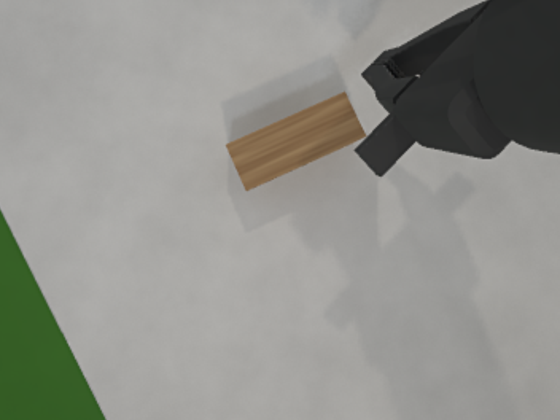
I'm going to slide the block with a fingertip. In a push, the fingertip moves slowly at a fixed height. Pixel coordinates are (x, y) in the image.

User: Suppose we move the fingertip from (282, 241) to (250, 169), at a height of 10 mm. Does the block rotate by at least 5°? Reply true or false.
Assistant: true
